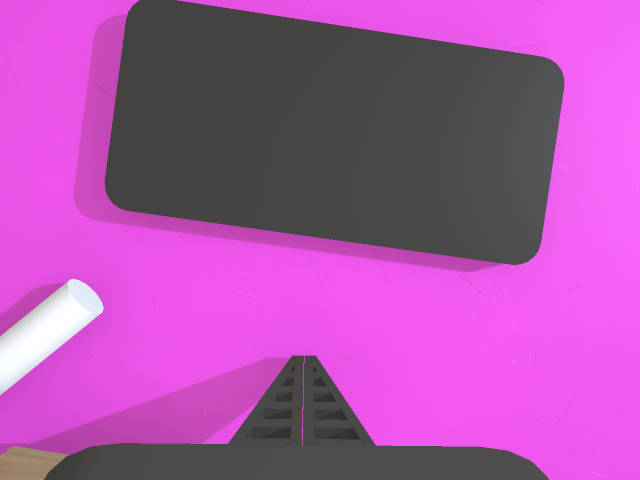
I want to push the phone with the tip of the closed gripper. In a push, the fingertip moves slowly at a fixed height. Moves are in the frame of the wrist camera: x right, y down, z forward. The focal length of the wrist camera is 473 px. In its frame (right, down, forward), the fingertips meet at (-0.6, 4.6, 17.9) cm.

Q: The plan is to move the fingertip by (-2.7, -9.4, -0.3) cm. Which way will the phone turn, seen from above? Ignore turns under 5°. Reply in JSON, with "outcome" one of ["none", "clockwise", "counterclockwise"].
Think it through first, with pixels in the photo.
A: The push goes from (304, 362) to (232, 113).
In the photo, it goes mostly up.
The center of mass is at (336, 135).
The push's line passes left of the center of mass.
Pushing up, left of the center of mass, turns it clockwise.
Answer: {"outcome": "clockwise"}

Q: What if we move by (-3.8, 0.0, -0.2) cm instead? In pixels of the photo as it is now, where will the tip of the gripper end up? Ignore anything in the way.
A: (202, 364)

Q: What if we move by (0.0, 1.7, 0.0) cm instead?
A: (304, 408)

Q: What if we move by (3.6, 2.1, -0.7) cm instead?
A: (402, 424)
